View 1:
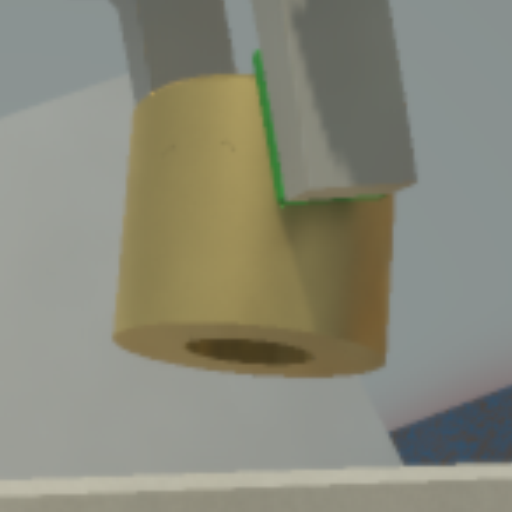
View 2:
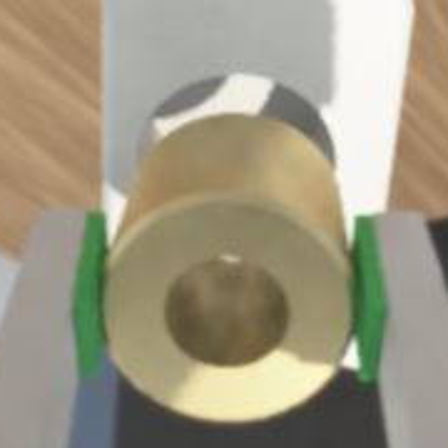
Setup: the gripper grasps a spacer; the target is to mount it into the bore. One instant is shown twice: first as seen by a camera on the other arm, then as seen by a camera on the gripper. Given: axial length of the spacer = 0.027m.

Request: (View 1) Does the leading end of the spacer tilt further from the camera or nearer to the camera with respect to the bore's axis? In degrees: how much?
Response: nearer, 5 degrees

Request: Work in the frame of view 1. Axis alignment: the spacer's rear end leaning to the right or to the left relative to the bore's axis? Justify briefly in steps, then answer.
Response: Leading end at (249, 352)
20 mm back along its center line: (261, 175)
If it were straight, that would be at (238, 171)
The difference has a component of 22.6 px to the right
At about 8.98 px/mm, that's 22.6 / 8.98 = 2.5 mm
Its rear end leans asin(2.5 / 20) = 7° that way, so its leading end points to the left
=> right
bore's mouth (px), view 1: (252, 474)
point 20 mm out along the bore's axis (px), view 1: (244, 289)
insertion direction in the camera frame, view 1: [0.04, 1.00, 0.00]
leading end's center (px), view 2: (235, 213)
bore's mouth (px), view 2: (236, 165)
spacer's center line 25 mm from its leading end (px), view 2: (227, 307)
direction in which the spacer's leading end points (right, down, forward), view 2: [0.04, -0.32, 0.95]
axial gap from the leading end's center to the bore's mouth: 13.2 mm
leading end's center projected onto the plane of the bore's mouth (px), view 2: (236, 164)
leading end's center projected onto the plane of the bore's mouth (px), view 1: (254, 474)

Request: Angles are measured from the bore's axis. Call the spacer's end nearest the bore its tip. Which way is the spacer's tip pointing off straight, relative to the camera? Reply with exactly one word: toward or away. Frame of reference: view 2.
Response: away

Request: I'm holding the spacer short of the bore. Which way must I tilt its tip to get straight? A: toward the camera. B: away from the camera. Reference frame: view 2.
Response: A
